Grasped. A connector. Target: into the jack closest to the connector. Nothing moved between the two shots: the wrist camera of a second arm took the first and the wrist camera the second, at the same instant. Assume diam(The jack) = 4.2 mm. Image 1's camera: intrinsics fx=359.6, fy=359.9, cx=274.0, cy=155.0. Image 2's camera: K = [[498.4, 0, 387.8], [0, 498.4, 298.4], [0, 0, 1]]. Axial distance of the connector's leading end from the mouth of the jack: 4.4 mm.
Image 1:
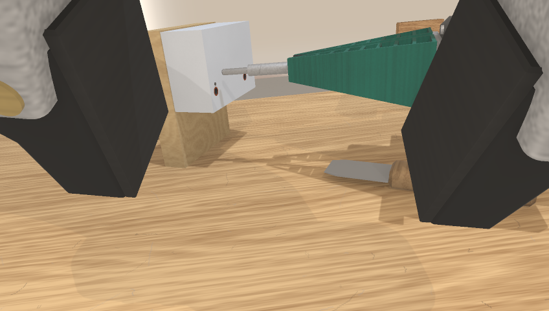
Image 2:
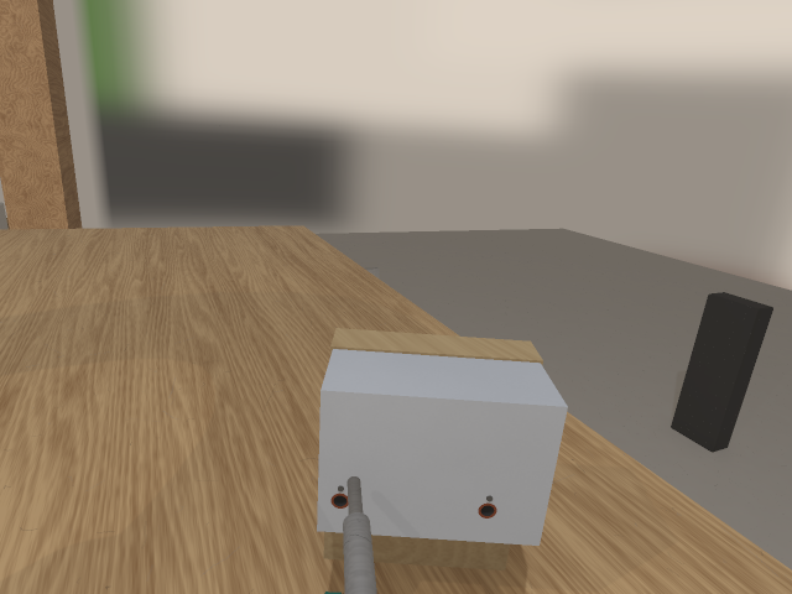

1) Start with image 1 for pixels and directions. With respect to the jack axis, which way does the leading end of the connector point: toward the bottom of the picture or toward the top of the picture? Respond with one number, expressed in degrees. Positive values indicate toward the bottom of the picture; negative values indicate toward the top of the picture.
3.1

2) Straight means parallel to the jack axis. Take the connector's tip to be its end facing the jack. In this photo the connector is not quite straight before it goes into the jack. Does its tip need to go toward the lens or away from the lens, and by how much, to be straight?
Away from the lens, 6.5°

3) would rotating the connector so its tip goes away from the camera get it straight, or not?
yes

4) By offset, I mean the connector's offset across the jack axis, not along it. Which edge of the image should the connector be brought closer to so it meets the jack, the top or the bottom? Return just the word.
bottom

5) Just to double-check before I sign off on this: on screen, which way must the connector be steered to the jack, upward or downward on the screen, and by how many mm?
Downward, 12.2 mm
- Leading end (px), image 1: (222, 72)
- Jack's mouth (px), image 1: (216, 91)
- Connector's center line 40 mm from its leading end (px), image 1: (282, 68)
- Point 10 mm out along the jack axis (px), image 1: (229, 91)
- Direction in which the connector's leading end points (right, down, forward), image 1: [-0.97, 0.01, 0.24]
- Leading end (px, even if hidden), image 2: (353, 480)
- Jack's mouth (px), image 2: (340, 501)
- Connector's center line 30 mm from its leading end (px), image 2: (358, 559)
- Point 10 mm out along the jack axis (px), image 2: (336, 524)
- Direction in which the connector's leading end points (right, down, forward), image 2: [-0.11, -0.29, 0.95]
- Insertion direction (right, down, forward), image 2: [0.02, -0.32, 0.95]
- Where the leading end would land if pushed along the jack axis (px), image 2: (354, 471)
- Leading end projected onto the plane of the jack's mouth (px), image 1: (216, 72)
